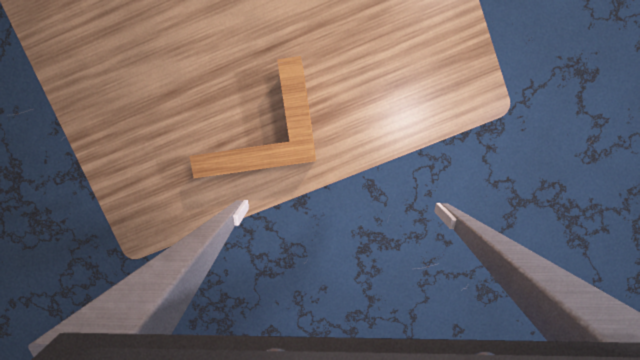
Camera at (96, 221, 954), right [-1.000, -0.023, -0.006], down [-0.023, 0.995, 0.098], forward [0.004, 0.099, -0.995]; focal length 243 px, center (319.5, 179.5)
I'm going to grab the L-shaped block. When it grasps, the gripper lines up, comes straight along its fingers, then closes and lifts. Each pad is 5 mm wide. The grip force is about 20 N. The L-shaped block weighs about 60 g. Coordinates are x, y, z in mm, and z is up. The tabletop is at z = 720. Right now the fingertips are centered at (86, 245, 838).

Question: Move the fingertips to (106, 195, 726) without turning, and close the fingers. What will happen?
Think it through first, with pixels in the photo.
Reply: Open fingertips: (262, 125) and (360, 127)
Their height above the table: 6 mm
Way in: clear.
The fingers overlap it by 26 mm from their tips.
Width at the pads: 19 mm
Once gripped, the pads press on it about 5° from head-on.
Weight: about 60 g
Center of mass: (272, 137)
The pads can hold that.
Answer: It's held firmly, and lifts cleanly.

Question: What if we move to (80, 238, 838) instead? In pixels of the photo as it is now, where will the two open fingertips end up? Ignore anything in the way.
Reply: (260, 191) and (447, 193)

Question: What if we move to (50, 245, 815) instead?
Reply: (323, 197) and (479, 200)

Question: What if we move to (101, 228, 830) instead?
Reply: (224, 167) and (400, 170)

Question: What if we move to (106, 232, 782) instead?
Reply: (243, 169) and (370, 171)
